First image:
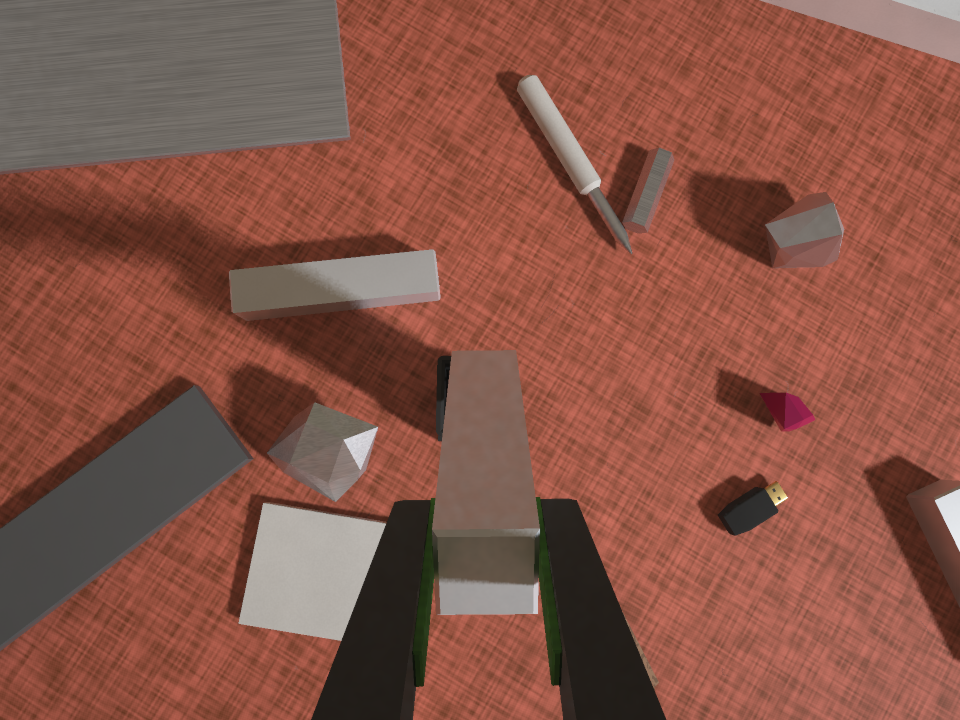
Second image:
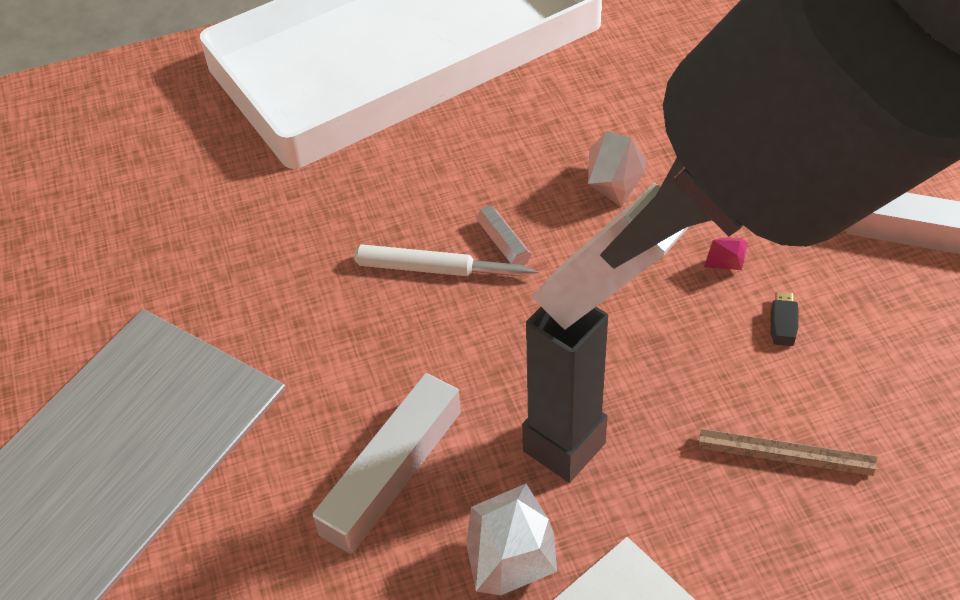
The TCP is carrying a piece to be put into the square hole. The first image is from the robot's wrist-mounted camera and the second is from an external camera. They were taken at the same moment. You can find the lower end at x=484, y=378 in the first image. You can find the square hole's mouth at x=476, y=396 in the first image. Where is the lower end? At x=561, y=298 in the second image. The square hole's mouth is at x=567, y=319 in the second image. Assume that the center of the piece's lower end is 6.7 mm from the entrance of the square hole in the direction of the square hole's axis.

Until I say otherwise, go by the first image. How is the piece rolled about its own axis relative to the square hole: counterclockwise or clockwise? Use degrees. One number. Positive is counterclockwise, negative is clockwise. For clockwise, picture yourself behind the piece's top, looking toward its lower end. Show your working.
Across its lower end, its midline runs from x=456, y=379 to x=512, y=378
Matched to the square hole, that would run from x=456, y=378 to x=512, y=379
So it's rolled about 2° counterclockwise
=> 2

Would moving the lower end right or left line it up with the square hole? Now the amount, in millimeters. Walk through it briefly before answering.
Lower end at x=484, y=378, square hole at x=476, y=396
Gap along the axis ≈ 6.7 mm
Pushed straight in, it lands at x=483, y=381
Its miss has a component of 6.6 px right
Scale that way ≈ 3.62 px/mm
Offset = 6.6 / 3.62 = 1.8 mm
=> Left, 1.8 mm

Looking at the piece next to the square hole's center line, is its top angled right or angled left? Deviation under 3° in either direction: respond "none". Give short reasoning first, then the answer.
Lower end at x=484, y=378
50 mm back along its center line: x=485, y=478
If it were straight, that would be at x=494, y=354
The difference has a component of 7.5 px left
At about 5.08 px/mm, that's 7.5 / 5.08 = 1.5 mm
Its top leans asin(1.5 / 50) = 2° that way, so its lower end points right
=> none

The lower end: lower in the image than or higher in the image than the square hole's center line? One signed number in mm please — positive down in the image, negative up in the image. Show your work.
Lower end at x=484, y=378, square hole at x=476, y=396
Gap along the axis ≈ 6.7 mm
Pushed straight in, it lands at x=483, y=381
Its miss has a component of 15.1 px up in the image
Scale that way ≈ 3.61 px/mm
Offset = 15.1 / 3.61 = 4.2 mm
=> -4.2

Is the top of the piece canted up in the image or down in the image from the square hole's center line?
Down

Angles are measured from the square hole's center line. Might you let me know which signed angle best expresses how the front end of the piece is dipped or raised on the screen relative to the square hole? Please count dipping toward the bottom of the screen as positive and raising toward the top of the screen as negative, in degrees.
-29°
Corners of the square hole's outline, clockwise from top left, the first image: x=444, y=363, x=509, y=364, x=508, y=429, x=443, y=428
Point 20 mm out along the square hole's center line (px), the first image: x=478, y=390
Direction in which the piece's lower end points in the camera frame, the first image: [0.00, -0.37, 0.93]
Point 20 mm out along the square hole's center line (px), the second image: x=567, y=283
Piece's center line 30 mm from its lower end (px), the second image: x=594, y=271
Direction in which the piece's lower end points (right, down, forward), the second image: [-0.32, 0.30, 0.90]
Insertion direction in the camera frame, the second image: [0.04, 0.63, 0.78]
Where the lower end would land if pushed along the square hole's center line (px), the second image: x=560, y=310

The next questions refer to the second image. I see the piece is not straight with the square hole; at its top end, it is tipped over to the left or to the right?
It is tipped to the right.

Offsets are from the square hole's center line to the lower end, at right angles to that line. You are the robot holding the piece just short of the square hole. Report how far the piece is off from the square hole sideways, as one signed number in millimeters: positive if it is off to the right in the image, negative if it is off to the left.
-2.3 mm

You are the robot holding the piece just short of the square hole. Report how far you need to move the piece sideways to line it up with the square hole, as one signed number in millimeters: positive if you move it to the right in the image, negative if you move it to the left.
+2.3 mm
